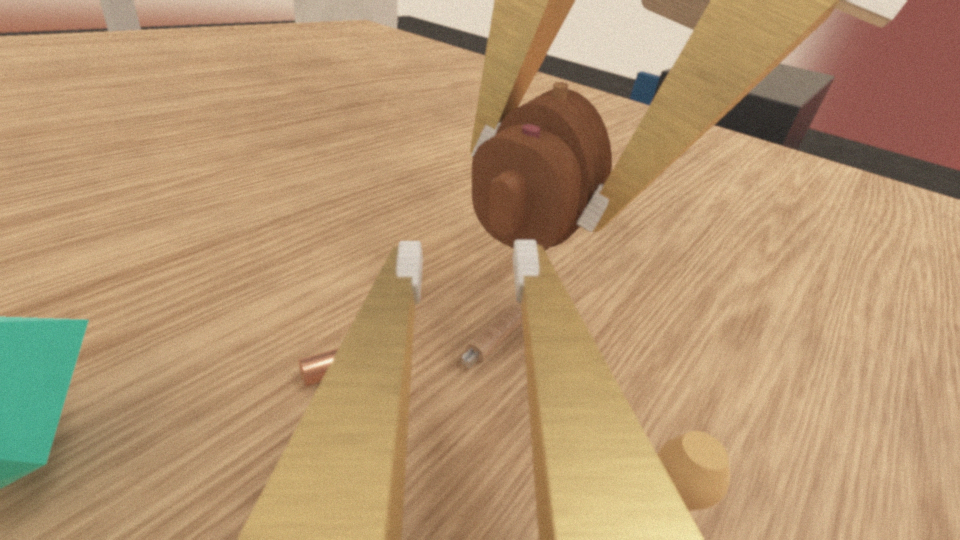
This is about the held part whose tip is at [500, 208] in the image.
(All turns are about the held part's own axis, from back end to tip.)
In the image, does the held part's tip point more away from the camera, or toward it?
Toward

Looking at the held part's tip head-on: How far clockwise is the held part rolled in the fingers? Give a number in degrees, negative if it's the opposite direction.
-14

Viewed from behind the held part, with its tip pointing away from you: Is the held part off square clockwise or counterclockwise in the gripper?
Clockwise

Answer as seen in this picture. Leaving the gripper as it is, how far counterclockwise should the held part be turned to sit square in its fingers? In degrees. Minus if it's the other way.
-14

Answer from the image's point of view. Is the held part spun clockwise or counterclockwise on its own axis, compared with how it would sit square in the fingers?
Counterclockwise
